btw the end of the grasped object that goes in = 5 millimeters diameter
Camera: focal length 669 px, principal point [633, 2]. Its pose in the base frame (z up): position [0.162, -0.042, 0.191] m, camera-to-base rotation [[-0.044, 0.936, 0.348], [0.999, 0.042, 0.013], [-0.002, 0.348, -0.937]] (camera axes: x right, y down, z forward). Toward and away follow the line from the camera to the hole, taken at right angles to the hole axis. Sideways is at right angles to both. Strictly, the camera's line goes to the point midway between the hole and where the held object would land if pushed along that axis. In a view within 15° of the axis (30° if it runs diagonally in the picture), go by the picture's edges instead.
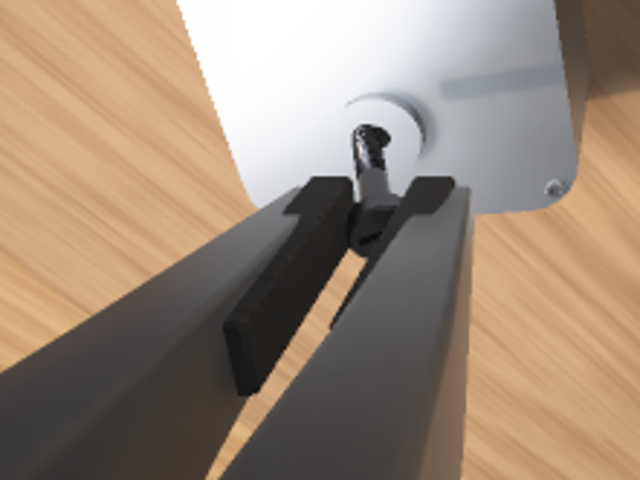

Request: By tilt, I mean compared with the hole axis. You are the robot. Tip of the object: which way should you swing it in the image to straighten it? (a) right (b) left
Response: a
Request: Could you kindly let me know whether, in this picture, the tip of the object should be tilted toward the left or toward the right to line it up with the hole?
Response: The tip should be tilted toward the right.
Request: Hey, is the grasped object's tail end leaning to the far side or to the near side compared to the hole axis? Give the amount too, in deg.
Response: 16° to the near side
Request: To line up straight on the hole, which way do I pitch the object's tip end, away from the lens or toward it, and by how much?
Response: Toward the lens, 16°
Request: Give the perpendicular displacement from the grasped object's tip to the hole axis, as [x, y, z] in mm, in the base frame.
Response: [6.5, -1.6, 0.0]
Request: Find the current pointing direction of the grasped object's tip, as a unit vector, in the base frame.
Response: [0.03, -0.42, -0.91]
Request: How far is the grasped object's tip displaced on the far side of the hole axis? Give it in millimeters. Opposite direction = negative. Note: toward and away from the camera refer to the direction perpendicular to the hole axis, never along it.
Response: -6.3
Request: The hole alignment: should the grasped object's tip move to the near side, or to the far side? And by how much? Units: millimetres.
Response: 6.3 mm to the far side
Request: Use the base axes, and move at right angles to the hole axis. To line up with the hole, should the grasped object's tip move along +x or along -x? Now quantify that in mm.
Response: 6.5 mm +x
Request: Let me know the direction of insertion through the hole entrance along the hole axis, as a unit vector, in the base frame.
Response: [0.00, 0.00, -1.00]
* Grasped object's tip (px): [365, 135]
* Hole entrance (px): [377, 137]
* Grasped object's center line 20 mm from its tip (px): [374, 192]
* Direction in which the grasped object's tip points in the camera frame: [-0.42, -0.30, 0.86]
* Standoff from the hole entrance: 9.5 mm
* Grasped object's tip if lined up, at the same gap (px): [360, 163]
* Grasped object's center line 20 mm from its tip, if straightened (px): [318, 201]
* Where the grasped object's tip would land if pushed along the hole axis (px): [382, 110]
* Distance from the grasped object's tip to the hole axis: 6.7 mm
